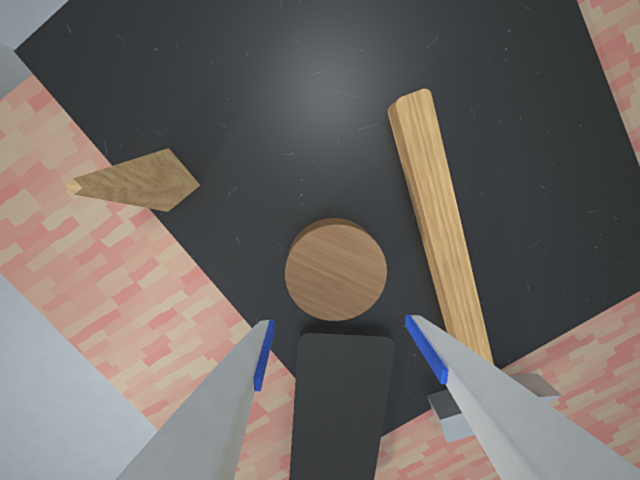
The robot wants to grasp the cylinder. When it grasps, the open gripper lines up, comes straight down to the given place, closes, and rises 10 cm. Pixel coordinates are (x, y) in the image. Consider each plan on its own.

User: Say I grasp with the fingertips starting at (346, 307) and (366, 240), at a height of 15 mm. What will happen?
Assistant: A finger hits the cylinder on the way in.

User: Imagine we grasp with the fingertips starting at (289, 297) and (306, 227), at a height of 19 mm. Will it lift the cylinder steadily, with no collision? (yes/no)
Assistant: no
